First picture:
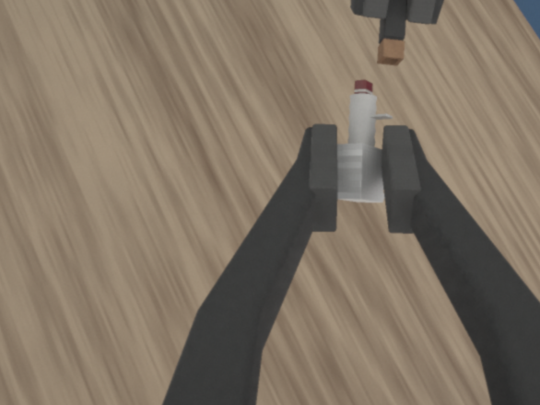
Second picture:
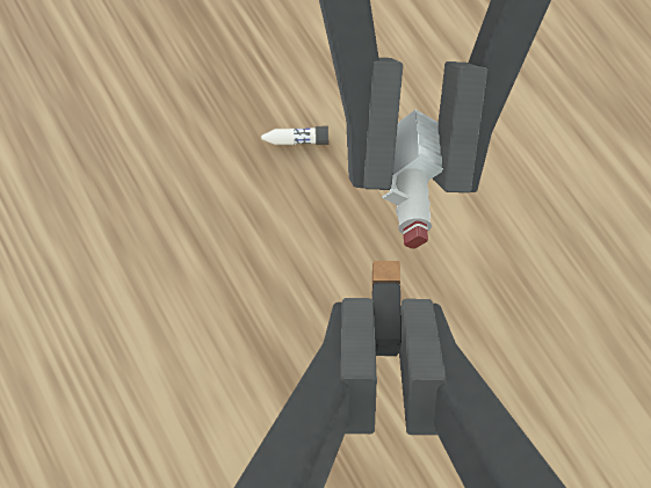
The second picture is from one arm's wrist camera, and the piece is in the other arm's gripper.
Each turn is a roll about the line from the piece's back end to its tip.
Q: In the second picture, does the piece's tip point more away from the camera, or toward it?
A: toward

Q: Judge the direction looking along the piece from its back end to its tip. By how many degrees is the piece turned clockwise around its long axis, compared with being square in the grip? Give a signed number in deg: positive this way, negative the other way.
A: -31

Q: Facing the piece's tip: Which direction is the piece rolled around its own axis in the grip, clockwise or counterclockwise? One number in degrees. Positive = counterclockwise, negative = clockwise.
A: -31

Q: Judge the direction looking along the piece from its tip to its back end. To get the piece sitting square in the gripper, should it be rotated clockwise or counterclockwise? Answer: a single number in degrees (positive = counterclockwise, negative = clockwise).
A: 31
